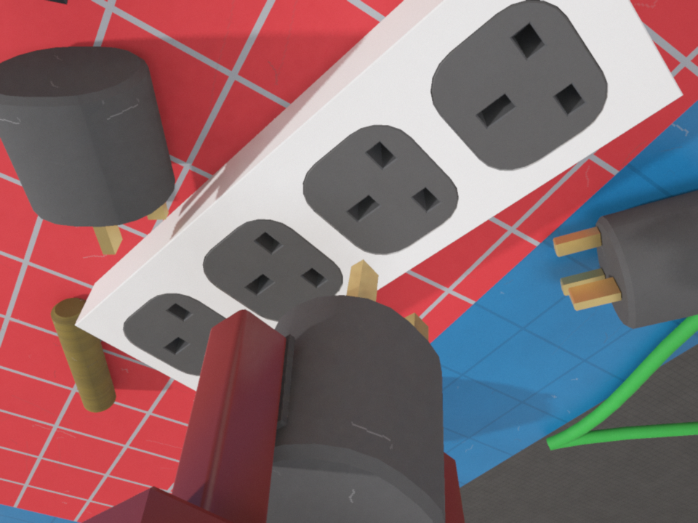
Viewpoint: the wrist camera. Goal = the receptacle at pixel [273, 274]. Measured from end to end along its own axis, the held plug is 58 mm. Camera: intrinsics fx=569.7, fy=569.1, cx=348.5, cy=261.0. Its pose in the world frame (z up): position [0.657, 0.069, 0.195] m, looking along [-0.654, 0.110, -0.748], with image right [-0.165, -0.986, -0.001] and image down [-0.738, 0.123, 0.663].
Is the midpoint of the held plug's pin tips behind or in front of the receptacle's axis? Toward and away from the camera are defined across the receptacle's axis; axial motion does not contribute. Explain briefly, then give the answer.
Leading end at (363, 310), receptacle at (273, 274)
Gap along the axis ≈ 41.8 mm
Pushed straight in, it lands at (360, 217)
Its miss has a component of 62.9 px toward the viewer
Scale that way ≈ 2.24 px/mm
Offset = 62.9 / 2.24 = 28.1 mm
=> in front

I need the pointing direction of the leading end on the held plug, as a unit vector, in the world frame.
[-0.07, -0.10, -0.99]

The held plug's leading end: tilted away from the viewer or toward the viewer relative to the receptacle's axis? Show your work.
Leading end at (363, 310)
50 mm back along its center line: (340, 479)
If it were straight, that would be at (367, 487)
The difference has a component of 5.7 px toward the viewer
At about 2.43 px/mm, that's 5.7 / 2.43 = 2.3 mm
Its rear end leans asin(2.3 / 50) = 3° that way, so its leading end points away from the viewer
=> away

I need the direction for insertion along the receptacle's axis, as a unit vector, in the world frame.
[0.00, 0.00, -1.00]

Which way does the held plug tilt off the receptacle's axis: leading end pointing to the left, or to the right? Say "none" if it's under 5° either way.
right

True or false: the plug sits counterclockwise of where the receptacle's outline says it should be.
False.

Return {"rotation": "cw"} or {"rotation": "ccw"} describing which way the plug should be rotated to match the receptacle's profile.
{"rotation": "ccw"}

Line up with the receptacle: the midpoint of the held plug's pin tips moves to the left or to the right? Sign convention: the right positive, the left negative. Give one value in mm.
-28.2

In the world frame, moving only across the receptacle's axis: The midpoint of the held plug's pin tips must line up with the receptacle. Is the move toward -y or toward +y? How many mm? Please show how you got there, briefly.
Move to the right ≈ -28.2 mm, along [-0.25, -0.97, 0.00]
Move away from the viewer ≈ 28.1 mm, along [-0.97, 0.25, 0.00]
y: -28.2 × -0.97 + 28.1 × 0.25 = 34.4 mm
=> +y, 34.4 mm

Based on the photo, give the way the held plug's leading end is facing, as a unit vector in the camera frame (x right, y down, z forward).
[0.11, -0.62, 0.78]

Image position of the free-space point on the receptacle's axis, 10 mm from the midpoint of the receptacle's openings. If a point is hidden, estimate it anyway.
(270, 294)

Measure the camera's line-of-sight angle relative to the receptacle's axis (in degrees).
43°
